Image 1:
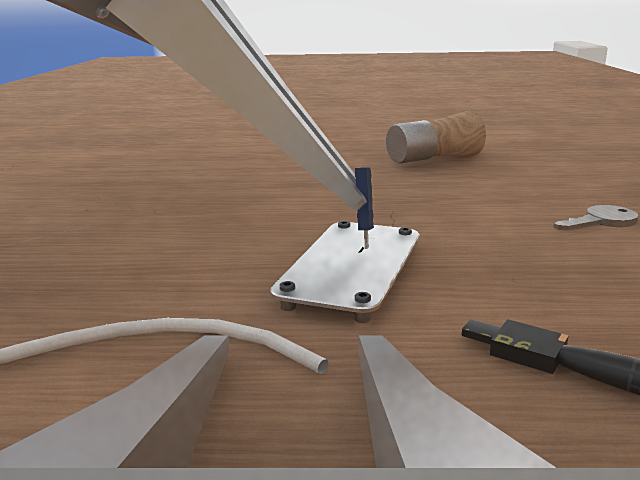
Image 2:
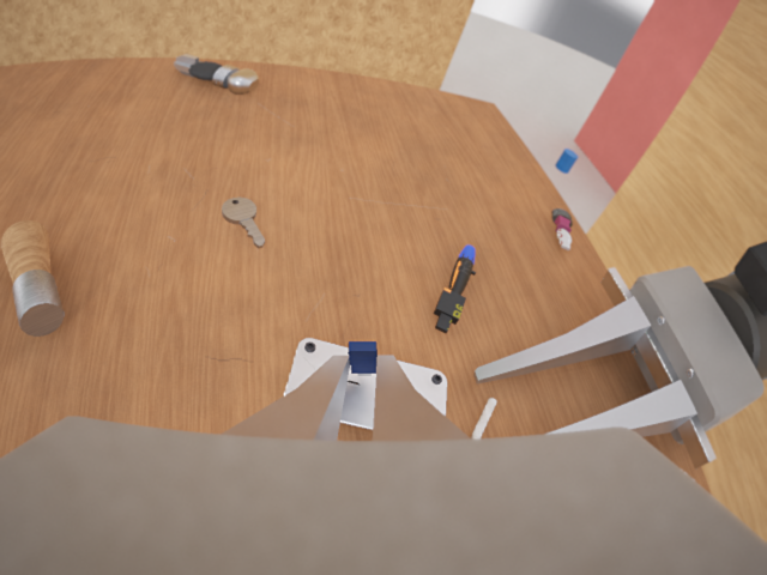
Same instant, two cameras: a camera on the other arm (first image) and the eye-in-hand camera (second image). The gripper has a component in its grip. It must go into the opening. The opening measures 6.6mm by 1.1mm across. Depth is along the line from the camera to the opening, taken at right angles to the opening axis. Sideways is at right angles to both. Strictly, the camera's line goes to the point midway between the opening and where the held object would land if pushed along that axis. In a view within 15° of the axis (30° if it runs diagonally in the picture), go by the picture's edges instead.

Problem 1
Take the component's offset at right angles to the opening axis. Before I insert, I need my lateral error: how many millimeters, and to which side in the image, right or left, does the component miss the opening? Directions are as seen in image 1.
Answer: 2 mm, right
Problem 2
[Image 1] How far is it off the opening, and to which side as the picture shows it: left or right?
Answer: 2 mm to the right
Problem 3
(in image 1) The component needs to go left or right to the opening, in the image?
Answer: Left
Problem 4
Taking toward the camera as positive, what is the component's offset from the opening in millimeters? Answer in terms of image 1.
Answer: 5 mm
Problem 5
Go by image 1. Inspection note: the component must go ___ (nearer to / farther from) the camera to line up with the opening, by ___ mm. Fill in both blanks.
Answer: Farther from, 5 mm
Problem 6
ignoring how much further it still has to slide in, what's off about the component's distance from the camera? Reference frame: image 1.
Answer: it's too close
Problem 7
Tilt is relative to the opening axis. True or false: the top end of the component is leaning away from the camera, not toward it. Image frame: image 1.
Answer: True
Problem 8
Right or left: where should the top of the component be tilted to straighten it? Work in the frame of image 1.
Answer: right
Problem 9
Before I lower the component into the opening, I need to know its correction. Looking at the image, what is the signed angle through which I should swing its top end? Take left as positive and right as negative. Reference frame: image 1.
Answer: -4°
